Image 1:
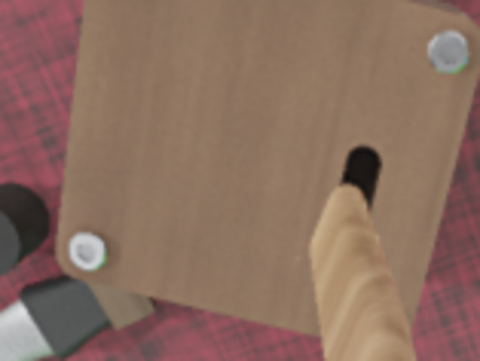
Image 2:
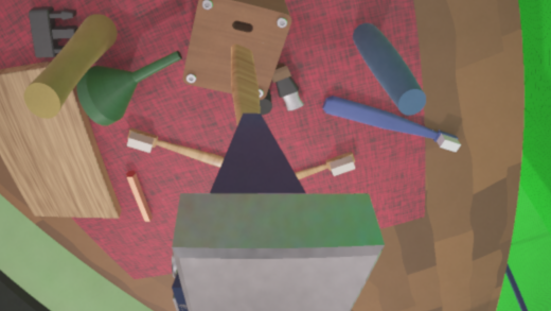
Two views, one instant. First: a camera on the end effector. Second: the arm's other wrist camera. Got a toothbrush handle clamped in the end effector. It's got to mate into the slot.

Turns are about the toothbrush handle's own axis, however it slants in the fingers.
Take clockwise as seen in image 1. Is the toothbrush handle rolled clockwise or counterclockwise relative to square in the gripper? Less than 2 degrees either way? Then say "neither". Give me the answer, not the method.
Clockwise
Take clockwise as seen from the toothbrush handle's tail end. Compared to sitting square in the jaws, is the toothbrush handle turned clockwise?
Yes
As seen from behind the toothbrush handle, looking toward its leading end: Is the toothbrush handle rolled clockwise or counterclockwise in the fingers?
Clockwise
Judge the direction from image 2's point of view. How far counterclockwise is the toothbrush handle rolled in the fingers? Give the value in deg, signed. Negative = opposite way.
-24
